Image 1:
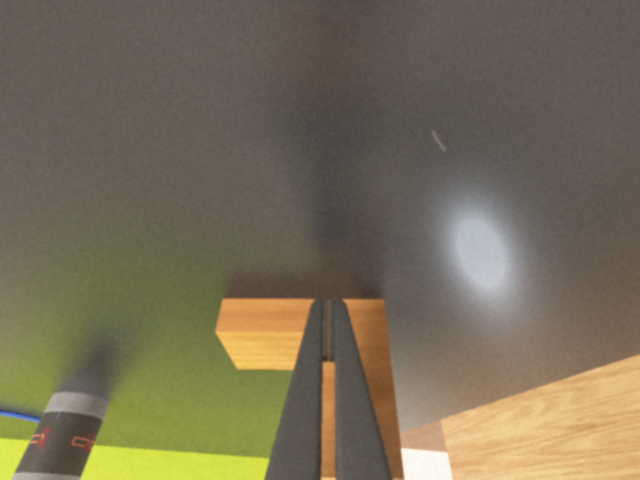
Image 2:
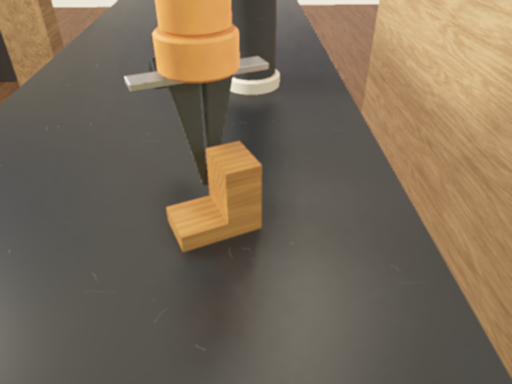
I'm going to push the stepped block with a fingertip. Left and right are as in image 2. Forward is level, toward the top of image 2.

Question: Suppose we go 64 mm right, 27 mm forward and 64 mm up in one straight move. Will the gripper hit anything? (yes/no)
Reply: no
